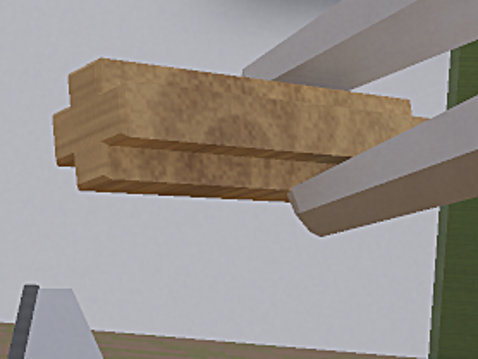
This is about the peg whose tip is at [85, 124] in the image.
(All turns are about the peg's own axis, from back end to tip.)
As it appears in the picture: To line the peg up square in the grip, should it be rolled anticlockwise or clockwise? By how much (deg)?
Anticlockwise, 19.3°
